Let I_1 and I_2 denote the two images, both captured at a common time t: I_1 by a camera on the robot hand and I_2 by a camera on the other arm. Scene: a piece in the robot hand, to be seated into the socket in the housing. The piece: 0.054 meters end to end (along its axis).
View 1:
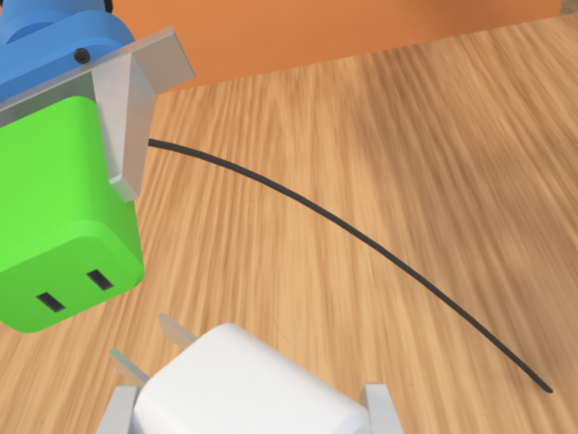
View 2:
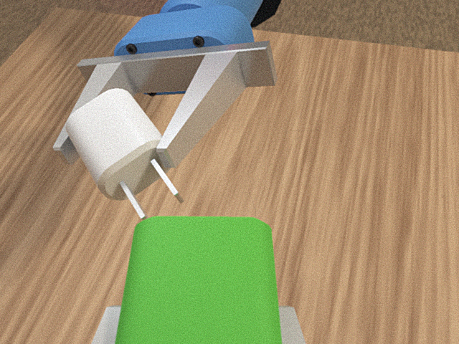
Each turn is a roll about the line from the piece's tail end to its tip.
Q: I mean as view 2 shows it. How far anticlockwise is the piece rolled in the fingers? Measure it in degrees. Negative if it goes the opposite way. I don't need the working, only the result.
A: -9

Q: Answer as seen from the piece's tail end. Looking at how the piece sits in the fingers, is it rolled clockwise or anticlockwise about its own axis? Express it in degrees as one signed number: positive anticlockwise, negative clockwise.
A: +9

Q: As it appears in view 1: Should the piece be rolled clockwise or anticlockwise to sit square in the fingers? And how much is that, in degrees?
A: Clockwise, 9°

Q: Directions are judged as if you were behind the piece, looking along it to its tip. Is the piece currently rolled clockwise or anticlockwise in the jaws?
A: Anticlockwise
